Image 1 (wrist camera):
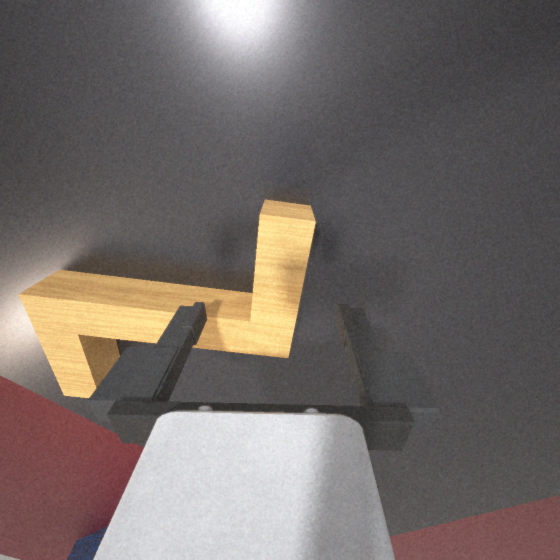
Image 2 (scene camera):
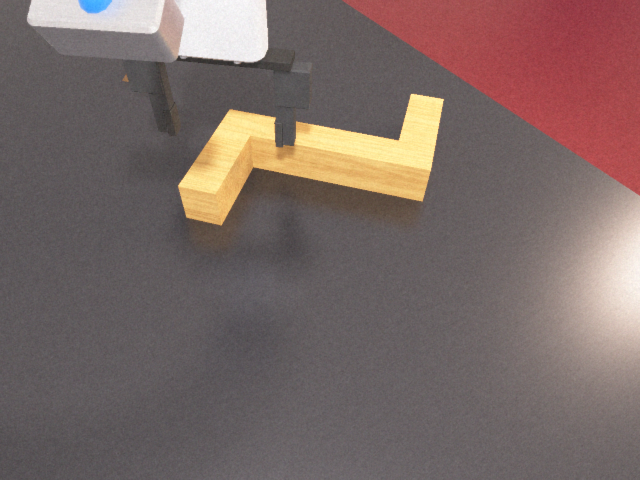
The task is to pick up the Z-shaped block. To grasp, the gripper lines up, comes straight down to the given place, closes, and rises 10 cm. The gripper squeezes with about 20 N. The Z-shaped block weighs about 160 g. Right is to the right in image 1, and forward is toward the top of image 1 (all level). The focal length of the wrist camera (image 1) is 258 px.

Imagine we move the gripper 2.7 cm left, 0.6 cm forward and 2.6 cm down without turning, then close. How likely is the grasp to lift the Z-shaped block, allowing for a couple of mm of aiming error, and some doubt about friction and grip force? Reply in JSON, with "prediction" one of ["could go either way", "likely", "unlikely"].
{"prediction": "unlikely"}

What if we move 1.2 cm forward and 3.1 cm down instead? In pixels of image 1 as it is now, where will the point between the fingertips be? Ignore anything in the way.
(273, 268)
